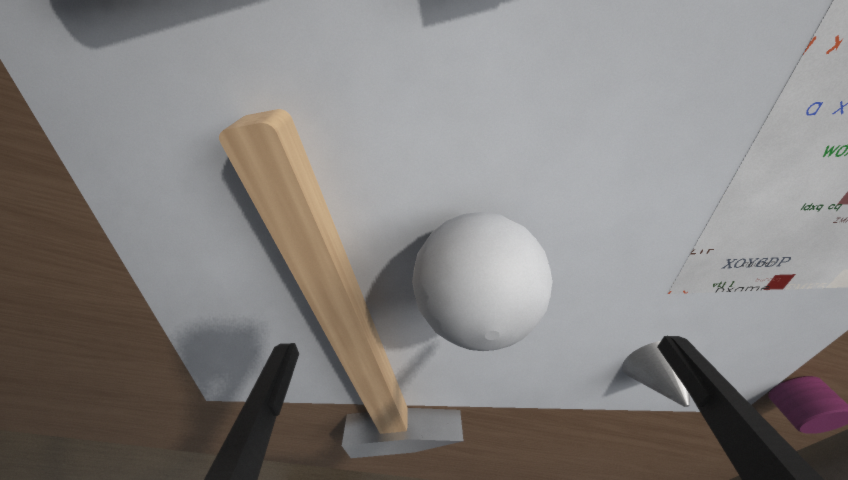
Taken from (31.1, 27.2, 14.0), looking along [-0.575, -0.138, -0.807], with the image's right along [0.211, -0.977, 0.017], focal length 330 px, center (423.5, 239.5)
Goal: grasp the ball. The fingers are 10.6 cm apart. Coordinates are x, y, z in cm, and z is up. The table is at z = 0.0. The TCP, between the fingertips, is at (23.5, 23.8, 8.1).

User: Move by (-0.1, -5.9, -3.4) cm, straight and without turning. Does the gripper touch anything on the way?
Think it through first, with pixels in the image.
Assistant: Path of the gripper's tip: (479, 344) to (607, 292)
Height above the table: 8.1 cm to 4.7 cm
After 5.5 cm, a finger hits the ball at (446, 307).
Answer: Yes

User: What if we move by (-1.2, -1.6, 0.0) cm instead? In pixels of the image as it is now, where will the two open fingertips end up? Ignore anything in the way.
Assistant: (348, 376) and (678, 370)

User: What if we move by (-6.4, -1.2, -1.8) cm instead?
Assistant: (338, 402) and (572, 397)

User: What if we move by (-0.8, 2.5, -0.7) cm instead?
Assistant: (222, 334) and (560, 327)

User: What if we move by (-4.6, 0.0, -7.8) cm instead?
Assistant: (339, 277) and (526, 274)

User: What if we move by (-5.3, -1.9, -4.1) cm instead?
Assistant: (362, 345) and (577, 341)

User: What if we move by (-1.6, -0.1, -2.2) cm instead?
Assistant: (317, 322) and (600, 317)

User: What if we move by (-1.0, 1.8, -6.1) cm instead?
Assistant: (297, 240) and (532, 236)
